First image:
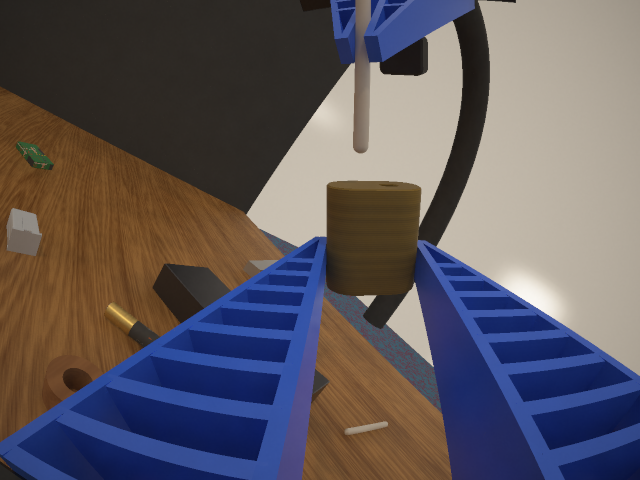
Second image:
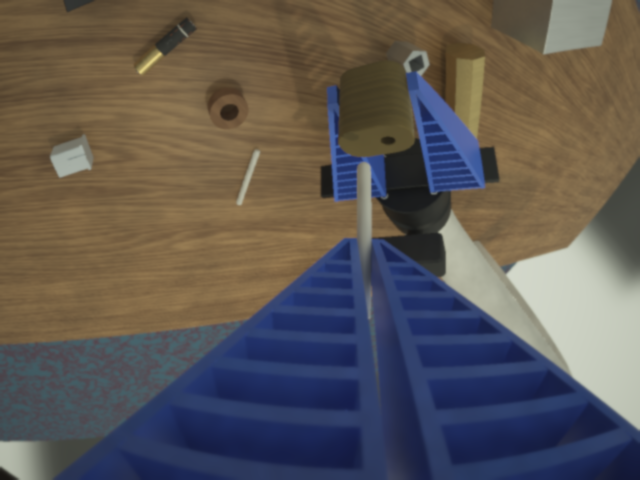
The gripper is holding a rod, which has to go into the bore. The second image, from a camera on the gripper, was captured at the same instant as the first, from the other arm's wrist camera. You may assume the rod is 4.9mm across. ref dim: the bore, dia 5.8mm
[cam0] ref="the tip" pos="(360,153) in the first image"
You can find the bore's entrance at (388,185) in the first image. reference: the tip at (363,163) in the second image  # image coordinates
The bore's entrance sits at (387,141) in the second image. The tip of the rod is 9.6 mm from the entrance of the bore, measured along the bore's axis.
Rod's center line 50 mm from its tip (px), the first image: (363,5)
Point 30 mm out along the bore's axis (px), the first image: (390,89)
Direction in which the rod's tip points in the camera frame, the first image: [-0.02, 0.97, 0.26]
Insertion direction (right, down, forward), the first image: [0.00, 0.96, 0.29]
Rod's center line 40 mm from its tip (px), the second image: (363,269)
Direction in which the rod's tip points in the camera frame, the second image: [0.05, -0.95, 0.30]
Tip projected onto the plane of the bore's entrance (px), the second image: (363,141)
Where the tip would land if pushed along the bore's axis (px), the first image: (359,183)
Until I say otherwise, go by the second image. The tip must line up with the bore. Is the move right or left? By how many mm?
Right, 9.2 mm
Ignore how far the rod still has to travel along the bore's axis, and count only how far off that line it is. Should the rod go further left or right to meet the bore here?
right
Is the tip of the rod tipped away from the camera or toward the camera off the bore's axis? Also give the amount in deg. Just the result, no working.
Away, 2°
